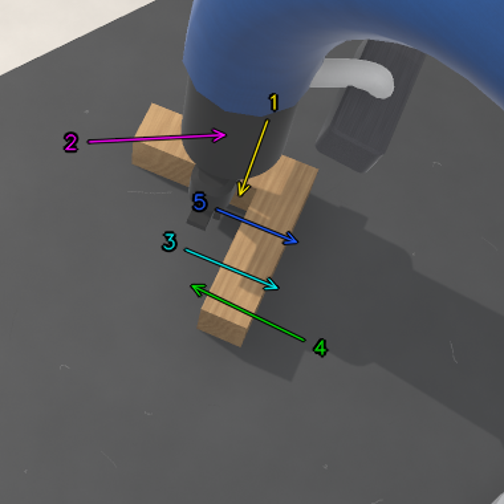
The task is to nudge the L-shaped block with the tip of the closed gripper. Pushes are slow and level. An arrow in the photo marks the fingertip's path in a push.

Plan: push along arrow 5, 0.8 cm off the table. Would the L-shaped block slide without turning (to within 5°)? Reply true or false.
true
